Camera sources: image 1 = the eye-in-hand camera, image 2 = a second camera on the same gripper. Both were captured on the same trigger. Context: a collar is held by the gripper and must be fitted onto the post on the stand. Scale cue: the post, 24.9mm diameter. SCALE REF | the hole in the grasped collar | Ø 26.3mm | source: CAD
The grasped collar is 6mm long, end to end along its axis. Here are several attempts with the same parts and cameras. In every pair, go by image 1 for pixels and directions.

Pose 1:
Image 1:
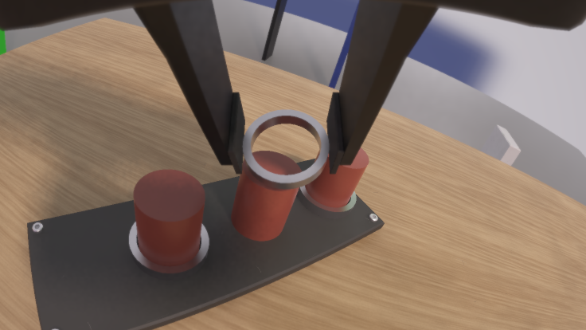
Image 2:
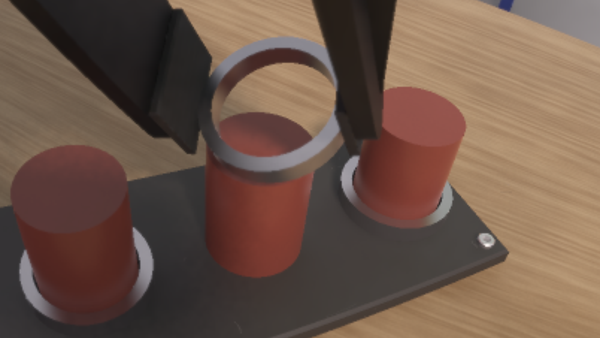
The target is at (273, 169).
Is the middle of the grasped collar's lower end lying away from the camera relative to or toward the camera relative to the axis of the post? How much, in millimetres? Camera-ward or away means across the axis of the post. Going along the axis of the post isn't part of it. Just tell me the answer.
Away, 0.6 mm
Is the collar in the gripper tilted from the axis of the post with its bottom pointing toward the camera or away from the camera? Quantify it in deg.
Away, 26°
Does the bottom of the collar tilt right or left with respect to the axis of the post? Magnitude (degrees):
Right, 10°
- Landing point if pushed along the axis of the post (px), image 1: (279, 170)
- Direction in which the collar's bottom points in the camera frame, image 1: [0.00, 0.51, 0.86]
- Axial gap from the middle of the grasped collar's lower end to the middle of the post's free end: 9.8 mm

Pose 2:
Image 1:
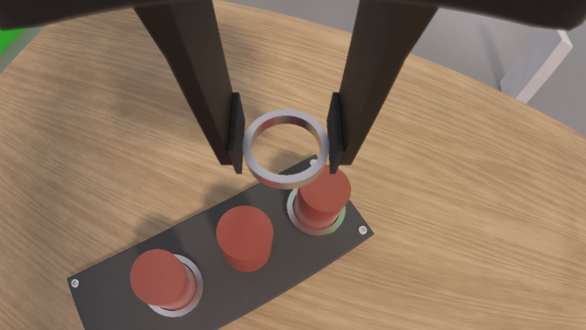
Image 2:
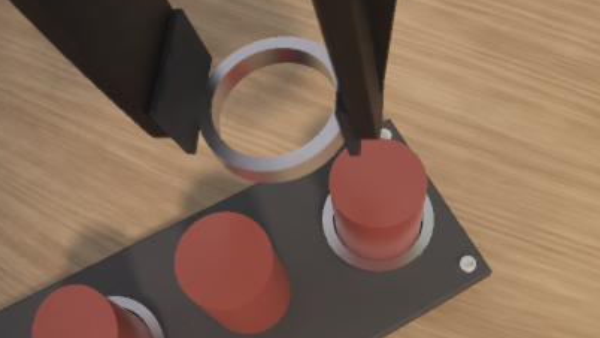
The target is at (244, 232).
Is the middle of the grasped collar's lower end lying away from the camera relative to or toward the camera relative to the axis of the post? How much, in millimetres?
Away, 24.1 mm
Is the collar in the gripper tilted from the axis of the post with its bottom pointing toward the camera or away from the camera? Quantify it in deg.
0°
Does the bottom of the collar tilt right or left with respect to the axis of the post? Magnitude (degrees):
Right, 5°
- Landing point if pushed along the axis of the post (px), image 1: (280, 184)
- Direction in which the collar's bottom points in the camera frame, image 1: [0.00, 0.51, 0.86]
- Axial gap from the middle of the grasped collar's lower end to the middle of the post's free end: 29.5 mm

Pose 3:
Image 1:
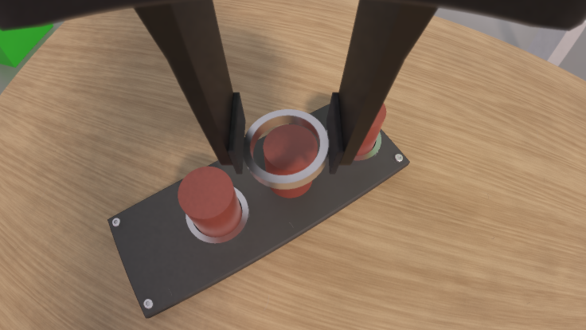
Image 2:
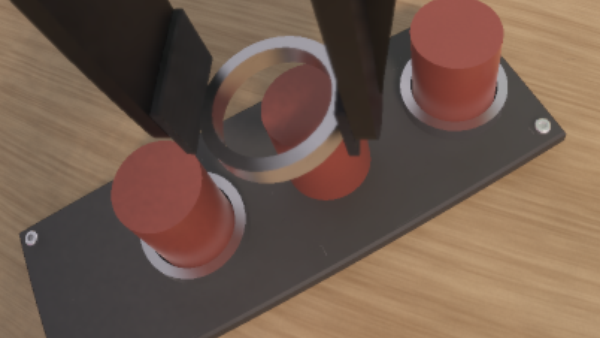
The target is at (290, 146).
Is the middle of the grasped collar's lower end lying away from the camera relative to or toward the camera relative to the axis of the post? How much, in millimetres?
Toward, 13.6 mm
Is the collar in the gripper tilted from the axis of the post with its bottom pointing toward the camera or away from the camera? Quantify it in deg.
Away, 1°
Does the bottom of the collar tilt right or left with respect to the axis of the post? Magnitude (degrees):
Right, 7°
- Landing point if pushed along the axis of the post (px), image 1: (286, 172)
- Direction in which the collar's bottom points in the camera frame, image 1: [0.12, 0.50, 0.86]
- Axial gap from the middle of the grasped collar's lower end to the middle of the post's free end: 18.0 mm

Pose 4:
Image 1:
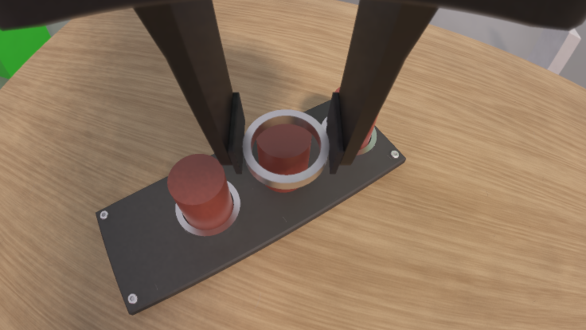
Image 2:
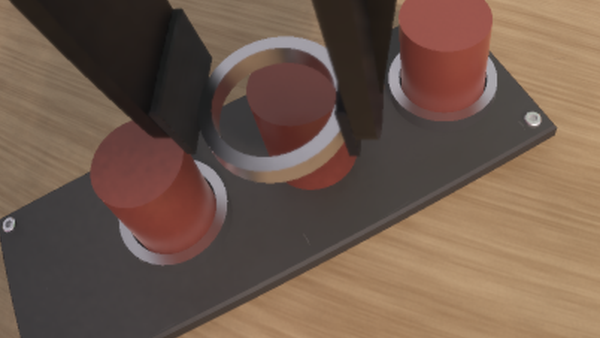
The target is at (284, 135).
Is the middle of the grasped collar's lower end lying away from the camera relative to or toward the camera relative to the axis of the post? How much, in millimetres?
Toward, 17.4 mm
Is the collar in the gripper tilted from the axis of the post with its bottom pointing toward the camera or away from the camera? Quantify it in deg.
Away, 4°
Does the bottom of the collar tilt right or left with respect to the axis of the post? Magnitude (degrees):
Right, 1°
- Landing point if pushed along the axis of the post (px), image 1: (285, 167)
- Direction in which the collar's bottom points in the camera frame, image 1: [0.00, 0.51, 0.86]
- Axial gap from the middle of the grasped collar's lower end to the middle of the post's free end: 11.9 mm

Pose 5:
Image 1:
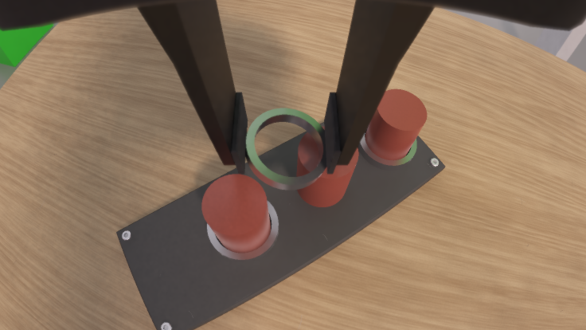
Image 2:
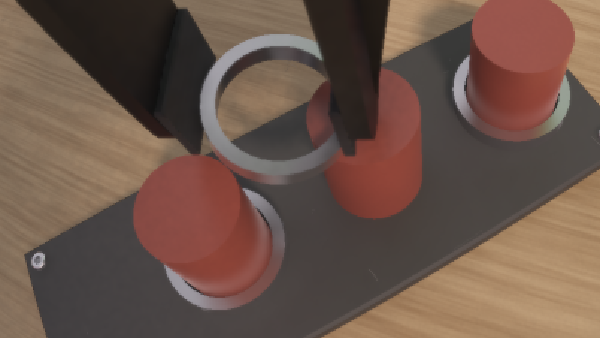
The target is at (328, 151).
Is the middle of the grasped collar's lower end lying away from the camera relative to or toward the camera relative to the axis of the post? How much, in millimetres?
Toward, 5.3 mm
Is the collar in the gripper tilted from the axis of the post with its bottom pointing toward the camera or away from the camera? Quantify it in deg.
Away, 2°
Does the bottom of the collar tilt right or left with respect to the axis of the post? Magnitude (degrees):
Left, 13°
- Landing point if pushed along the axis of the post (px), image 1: (286, 157)
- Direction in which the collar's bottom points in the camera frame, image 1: [-0.21, 0.44, 0.87]
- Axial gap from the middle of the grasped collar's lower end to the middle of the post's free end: 5.0 mm
